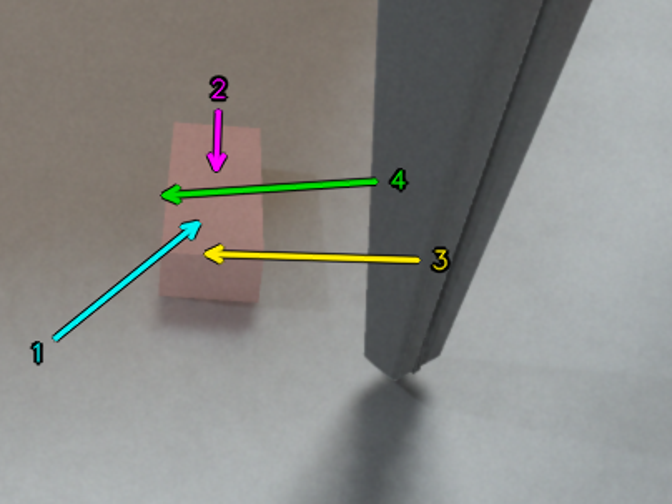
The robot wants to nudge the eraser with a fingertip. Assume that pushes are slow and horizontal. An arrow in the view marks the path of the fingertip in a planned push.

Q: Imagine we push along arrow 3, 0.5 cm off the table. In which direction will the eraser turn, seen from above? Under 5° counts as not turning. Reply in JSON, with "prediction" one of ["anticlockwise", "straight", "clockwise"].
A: {"prediction": "clockwise"}
